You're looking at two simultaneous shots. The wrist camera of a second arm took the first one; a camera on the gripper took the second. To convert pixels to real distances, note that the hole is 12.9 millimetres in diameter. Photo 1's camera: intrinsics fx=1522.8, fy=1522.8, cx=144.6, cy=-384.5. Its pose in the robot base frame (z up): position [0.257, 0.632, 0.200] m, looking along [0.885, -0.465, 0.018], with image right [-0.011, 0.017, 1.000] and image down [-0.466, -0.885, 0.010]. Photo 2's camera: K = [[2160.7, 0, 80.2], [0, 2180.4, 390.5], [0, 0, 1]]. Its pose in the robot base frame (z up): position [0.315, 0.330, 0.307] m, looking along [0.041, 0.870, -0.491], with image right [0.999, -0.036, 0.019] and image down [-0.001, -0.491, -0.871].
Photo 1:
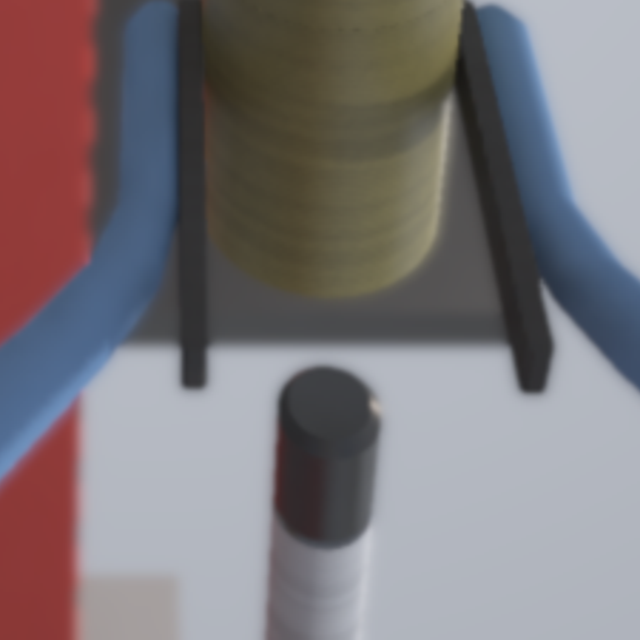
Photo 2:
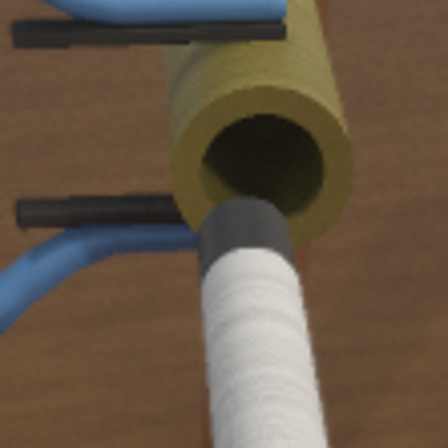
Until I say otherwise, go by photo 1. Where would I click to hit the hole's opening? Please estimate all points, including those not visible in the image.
(317, 199)
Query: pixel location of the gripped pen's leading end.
(329, 402)
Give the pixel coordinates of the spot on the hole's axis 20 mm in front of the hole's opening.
(305, 375)
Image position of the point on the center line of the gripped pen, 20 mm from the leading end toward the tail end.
(318, 557)
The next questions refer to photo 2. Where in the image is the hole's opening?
(262, 173)
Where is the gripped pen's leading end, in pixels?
(243, 236)
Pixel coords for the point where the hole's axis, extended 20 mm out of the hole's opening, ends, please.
(275, 255)
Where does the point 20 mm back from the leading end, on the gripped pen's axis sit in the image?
(255, 332)
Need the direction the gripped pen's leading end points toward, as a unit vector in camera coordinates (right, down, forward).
[0.01, -0.48, 0.88]
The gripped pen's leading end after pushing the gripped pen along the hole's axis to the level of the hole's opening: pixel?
(233, 157)
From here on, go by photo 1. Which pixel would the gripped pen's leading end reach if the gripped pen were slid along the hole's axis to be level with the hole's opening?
(342, 230)
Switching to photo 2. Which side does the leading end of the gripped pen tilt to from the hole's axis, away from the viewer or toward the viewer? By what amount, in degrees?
0°
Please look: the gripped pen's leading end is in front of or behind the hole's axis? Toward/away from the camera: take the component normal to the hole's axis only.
in front
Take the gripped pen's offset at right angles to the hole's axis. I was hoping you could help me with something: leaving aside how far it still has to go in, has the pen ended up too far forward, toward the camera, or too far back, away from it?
forward
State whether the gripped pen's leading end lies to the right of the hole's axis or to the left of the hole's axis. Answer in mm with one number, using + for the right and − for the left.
-2.7
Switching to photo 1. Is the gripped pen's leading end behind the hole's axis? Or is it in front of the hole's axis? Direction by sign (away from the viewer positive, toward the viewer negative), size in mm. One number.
-2.7
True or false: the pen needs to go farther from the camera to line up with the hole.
True
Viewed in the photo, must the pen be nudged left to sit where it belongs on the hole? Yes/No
Yes
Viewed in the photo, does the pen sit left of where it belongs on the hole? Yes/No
No
